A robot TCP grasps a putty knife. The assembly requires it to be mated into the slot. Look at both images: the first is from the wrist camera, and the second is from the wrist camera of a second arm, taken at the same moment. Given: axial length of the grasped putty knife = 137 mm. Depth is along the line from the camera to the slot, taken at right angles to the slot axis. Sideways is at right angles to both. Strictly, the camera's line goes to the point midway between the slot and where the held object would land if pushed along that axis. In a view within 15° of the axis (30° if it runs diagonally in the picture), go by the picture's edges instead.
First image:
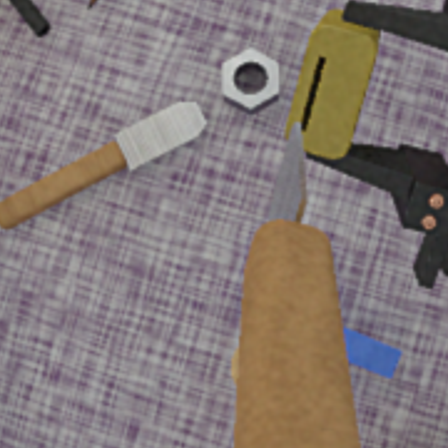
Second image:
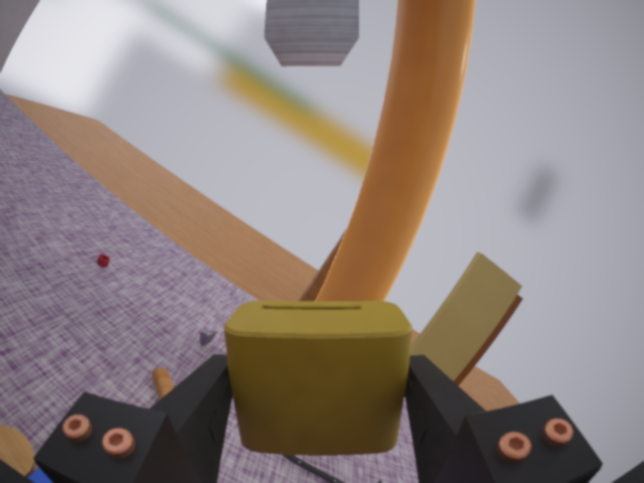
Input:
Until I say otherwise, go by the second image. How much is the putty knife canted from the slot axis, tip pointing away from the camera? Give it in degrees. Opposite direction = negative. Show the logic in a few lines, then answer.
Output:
If it were straight, the putty knife would be seen about 114° from end-on
It's seen about 105° from end-on
Its back end leans 114 - 105 = 9° towards the camera, so its tip points away from the camera
Answer: +9

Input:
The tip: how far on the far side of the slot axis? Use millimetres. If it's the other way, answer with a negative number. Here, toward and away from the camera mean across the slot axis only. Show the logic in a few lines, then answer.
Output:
The second image: tip at (310, 65), slot at (311, 307)
The first image: tip at (284, 158), slot at (312, 94)
Let g be the gap along the axis, d the offset away from the second image's camera, and s the offset to the right in the second image
s ≈ -0.1 mm
In the second image it looks 56.6 mm out along the axis: 0.94 g + 0.35 d = 56.6
In the first image it looks 0.1 mm across the axis (right is positive): -0.98 d - 0.2 s = 0.1
Solving: g = 60.2 mm, d = -0.1 mm
Answer: -0.1

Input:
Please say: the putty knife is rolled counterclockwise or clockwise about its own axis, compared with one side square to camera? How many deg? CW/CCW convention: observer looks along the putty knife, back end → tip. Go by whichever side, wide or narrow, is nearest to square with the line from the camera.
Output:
4 degrees clockwise

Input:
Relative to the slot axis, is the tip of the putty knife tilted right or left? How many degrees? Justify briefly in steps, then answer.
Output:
Tip at (310, 65)
10 mm back along its center line: (311, 30)
If it were straight, that would be at (311, 32)
The difference has a component of 0.4 px right
At about 3.96 px/mm, that's 0.4 / 3.96 = 0.1 mm
Its back end leans asin(0.1 / 10) = 1° that way, so its tip points left
Answer: 1 degree left
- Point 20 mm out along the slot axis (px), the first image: (304, 112)
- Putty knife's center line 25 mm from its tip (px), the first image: (285, 199)
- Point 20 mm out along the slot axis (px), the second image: (310, 228)
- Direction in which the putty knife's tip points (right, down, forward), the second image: [-0.02, 0.96, 0.28]
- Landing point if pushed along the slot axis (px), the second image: (310, 307)
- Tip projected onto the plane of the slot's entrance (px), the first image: (312, 95)

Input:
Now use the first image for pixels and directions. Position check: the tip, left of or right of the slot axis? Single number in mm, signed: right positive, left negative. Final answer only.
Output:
+0.1
